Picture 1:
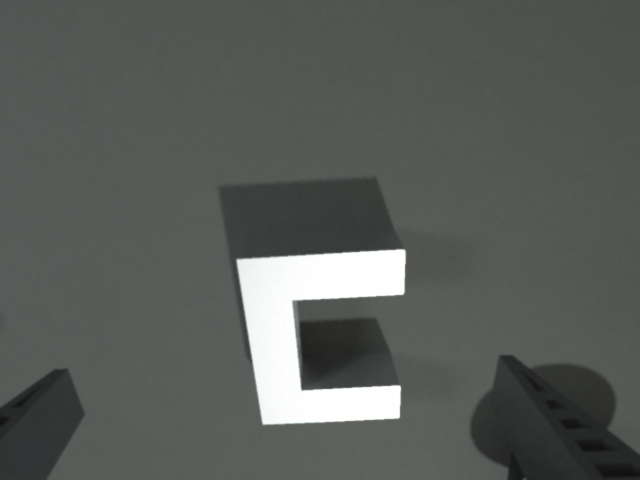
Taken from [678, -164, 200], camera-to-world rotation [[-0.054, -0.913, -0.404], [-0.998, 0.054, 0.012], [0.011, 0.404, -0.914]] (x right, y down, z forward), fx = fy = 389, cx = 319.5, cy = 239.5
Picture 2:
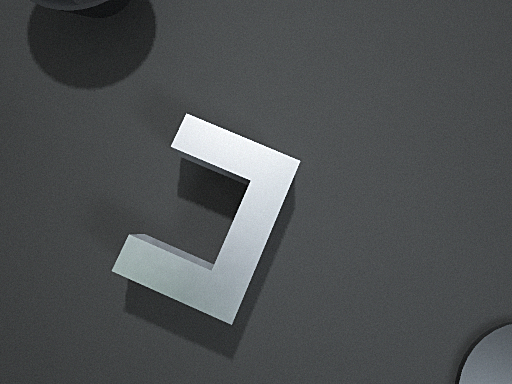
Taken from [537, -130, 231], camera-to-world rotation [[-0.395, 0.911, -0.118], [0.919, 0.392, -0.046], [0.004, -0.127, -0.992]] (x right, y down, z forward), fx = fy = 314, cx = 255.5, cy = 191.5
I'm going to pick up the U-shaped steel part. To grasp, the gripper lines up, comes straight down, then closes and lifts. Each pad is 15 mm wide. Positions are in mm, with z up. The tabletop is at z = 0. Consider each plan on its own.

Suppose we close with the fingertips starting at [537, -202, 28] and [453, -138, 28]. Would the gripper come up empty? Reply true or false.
true

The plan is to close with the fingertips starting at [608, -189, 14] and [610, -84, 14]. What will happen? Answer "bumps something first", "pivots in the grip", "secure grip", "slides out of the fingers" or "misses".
misses
